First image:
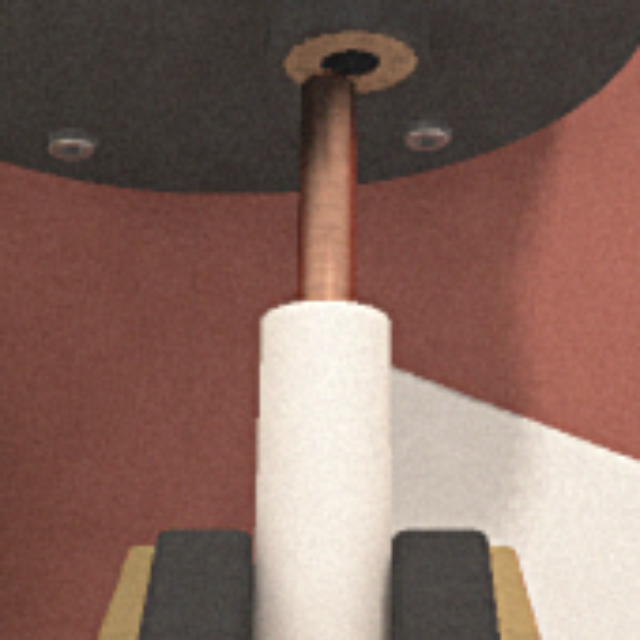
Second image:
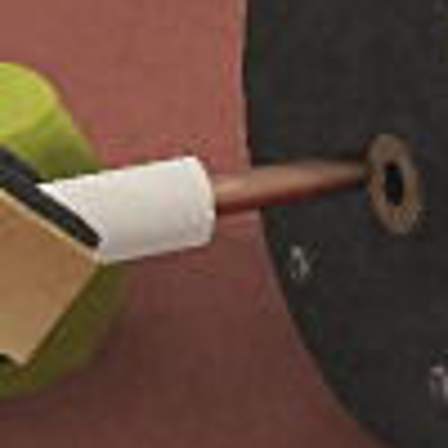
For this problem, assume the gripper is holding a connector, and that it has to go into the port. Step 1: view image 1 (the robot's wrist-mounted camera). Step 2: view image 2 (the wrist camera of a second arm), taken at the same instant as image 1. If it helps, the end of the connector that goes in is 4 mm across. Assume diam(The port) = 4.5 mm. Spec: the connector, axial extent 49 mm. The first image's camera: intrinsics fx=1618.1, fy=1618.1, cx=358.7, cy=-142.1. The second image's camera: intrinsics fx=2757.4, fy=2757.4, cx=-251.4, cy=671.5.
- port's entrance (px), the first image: (350, 63)
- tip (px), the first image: (328, 79)
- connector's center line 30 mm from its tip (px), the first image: (323, 511)
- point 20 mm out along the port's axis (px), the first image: (360, 328)
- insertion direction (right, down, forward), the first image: [-0.04, -0.82, 0.57]
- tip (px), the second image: (367, 167)
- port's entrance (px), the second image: (393, 184)
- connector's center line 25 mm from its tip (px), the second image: (128, 213)
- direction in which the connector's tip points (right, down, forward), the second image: [0.96, -0.21, 0.19]
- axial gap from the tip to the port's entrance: 2.0 mm
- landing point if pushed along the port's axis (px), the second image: (385, 164)
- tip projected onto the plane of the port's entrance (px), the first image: (327, 54)
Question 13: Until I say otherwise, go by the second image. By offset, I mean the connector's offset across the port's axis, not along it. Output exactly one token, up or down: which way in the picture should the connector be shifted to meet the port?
down
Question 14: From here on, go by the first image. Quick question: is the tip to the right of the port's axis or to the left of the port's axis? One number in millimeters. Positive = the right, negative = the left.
-1.6
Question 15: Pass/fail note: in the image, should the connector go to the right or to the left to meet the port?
To the right
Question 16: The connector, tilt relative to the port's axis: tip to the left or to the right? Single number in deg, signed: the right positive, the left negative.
2.1
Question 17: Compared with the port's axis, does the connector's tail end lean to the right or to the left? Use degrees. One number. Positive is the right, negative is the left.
-2.1
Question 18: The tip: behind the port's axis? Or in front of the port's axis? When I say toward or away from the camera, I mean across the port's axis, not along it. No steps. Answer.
in front
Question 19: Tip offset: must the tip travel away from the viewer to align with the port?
yes
